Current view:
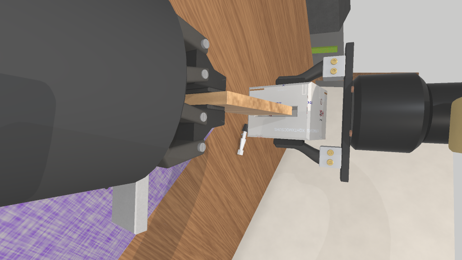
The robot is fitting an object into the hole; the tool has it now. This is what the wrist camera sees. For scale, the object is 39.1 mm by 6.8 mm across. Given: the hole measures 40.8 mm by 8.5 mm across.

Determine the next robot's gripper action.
It's lined up and straight, so guide it straight in.
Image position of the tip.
[270, 111]
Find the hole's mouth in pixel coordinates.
[274, 111]
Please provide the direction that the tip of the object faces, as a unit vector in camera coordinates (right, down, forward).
[0.59, 0.01, 0.81]
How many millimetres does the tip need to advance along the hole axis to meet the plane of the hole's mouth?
9.6 mm
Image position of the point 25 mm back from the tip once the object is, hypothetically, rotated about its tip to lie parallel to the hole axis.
[255, 108]
